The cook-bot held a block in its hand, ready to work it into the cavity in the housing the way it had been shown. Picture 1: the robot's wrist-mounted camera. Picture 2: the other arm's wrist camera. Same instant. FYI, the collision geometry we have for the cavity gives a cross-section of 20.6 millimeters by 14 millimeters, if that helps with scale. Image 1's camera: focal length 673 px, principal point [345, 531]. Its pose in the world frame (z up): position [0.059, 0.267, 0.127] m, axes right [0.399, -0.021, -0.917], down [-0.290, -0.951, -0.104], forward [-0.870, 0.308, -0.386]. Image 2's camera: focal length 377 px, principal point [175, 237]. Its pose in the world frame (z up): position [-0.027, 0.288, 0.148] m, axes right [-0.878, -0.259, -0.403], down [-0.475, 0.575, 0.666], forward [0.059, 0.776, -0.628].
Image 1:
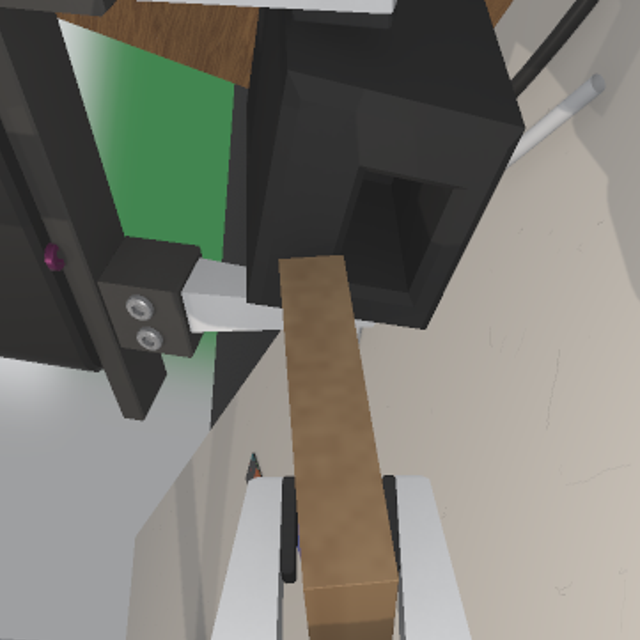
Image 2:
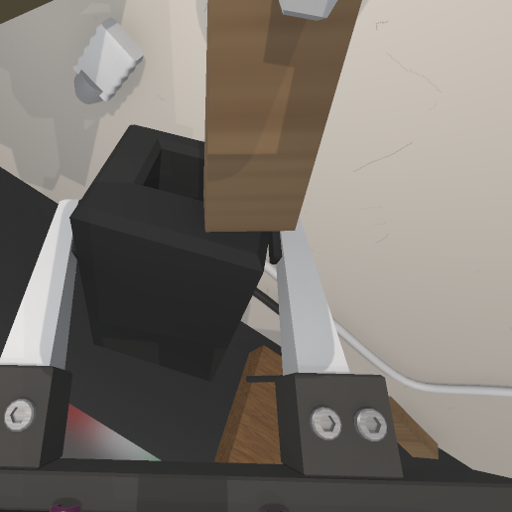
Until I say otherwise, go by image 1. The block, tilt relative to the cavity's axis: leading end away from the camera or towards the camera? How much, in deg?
away, 7.2°
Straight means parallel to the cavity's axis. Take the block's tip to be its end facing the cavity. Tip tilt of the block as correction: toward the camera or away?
As correction, the tip should be tilted 7.2° toward the camera.
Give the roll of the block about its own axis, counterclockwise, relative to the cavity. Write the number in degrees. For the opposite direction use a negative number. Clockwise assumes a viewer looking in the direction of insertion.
14.9
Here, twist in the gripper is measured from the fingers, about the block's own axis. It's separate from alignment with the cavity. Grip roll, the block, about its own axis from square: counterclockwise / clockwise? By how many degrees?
counterclockwise, 0.6°
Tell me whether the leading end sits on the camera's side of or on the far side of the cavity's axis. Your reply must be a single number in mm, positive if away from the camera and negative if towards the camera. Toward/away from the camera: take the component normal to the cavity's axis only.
9
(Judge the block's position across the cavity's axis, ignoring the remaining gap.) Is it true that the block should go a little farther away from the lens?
No
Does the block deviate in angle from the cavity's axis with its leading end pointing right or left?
left
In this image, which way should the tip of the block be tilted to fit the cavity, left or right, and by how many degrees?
Right, 2.5 degrees
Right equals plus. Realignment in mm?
14 mm
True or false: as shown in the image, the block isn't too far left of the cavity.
False
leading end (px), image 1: [313, 301]
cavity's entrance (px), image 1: [389, 244]
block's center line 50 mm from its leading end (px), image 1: [341, 538]
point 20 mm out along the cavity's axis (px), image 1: [403, 336]
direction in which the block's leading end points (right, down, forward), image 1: [-0.10, -0.81, 0.58]
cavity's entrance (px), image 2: [196, 171]
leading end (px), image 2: [246, 212]
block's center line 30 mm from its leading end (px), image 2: [268, 62]
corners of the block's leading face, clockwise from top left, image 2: [203, 195], [285, 194], [294, 231], [205, 232]
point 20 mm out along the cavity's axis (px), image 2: [210, 88]
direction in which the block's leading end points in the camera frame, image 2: [0.04, 0.66, 0.75]
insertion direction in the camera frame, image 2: [-0.09, 0.63, 0.77]
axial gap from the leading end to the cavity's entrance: 1 mm
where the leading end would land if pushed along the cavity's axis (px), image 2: [245, 217]
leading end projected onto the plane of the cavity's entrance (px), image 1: [313, 295]
